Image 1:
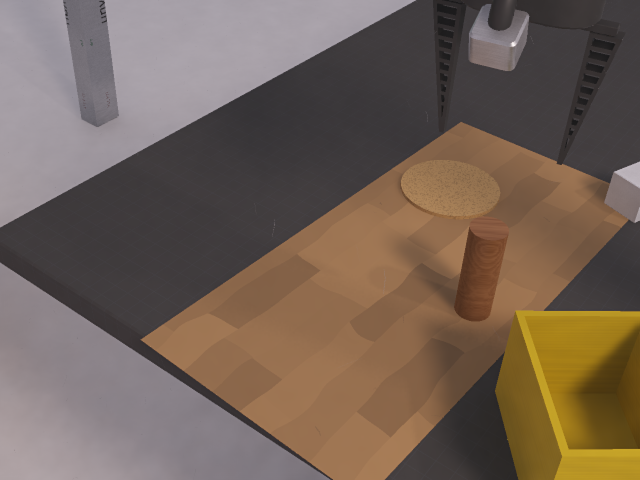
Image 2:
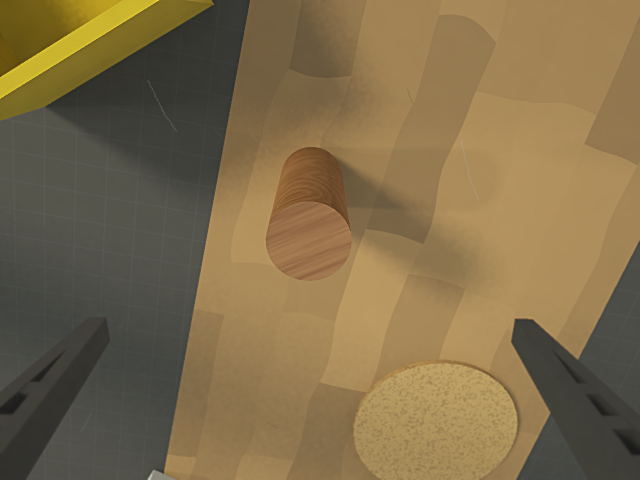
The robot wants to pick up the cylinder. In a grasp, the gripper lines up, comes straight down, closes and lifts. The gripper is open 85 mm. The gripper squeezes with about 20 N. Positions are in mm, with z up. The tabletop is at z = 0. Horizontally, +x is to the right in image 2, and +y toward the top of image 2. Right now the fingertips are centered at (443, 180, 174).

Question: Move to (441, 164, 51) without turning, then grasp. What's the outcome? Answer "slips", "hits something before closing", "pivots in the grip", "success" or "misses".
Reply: success
